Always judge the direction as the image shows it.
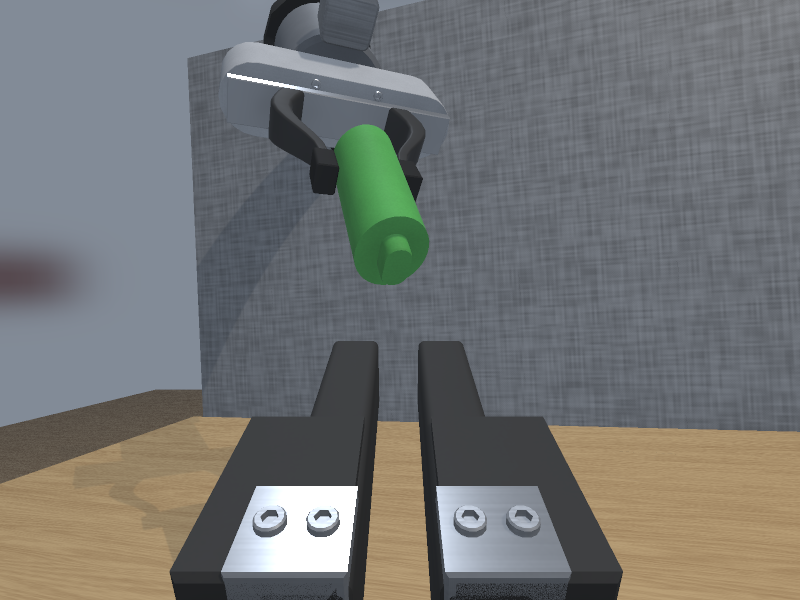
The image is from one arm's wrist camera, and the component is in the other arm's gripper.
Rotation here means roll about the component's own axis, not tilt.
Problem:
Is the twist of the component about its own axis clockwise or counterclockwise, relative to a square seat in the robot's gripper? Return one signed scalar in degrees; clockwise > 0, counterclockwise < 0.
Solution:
-5.5

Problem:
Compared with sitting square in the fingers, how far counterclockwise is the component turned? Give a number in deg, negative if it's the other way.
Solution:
+5.5
